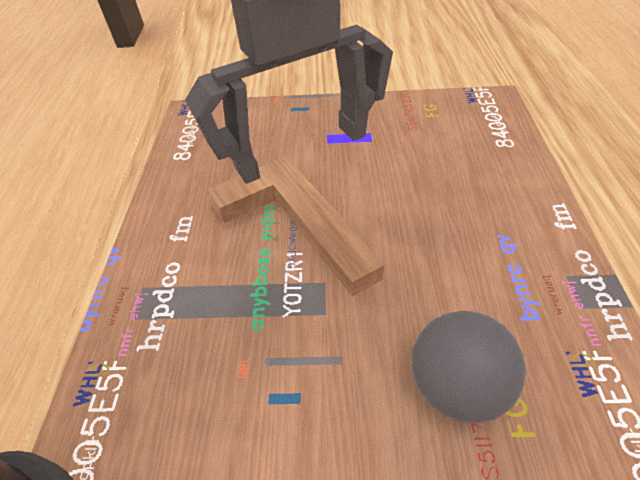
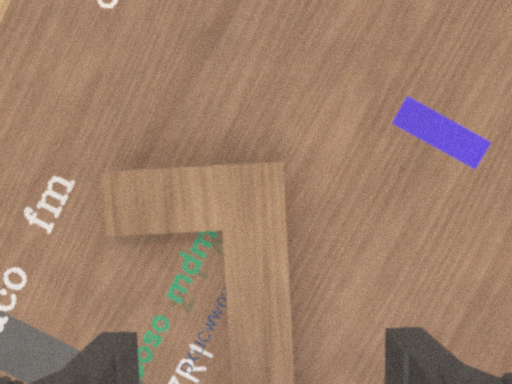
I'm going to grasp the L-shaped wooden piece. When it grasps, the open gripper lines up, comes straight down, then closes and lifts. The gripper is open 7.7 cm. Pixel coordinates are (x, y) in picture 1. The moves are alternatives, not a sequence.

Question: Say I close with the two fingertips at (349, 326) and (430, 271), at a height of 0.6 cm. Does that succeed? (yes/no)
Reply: no

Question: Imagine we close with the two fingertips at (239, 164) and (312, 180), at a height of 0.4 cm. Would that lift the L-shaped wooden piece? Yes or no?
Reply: No

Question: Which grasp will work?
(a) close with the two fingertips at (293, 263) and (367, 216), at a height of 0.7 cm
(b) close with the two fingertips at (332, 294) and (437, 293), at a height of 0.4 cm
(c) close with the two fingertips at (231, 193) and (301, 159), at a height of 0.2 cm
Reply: (a)

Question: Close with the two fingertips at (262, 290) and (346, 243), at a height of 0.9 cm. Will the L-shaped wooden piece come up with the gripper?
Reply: No.
